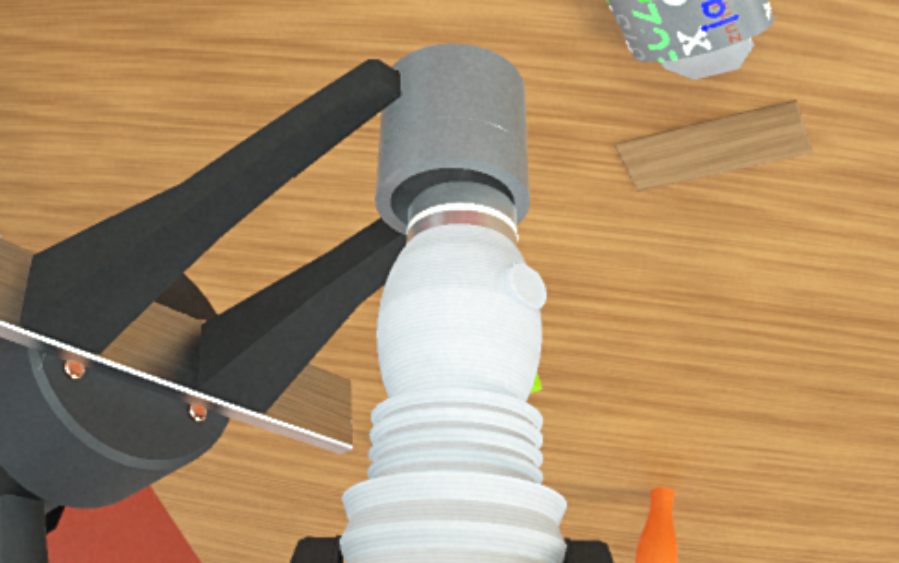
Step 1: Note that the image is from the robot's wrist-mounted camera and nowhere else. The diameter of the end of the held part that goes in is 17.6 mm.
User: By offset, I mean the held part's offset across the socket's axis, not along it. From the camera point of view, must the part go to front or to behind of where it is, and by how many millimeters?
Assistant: To front, 1.6 mm
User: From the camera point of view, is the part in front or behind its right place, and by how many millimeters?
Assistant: Behind, 1.6 mm
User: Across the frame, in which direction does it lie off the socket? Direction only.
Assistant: right
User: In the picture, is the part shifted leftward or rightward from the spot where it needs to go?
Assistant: It's shifted rightward.
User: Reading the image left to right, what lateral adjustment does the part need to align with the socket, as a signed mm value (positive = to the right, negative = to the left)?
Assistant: -1.7 mm
